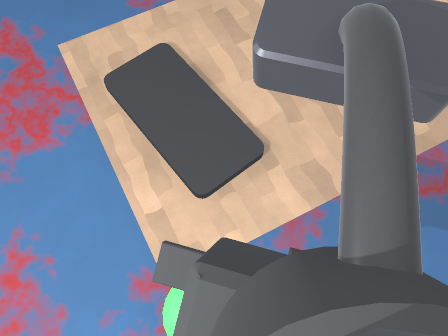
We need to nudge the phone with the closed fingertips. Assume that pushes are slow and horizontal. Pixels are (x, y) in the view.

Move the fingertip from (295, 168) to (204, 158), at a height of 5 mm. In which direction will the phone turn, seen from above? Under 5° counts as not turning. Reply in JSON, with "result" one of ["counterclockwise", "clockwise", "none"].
{"result": "clockwise"}
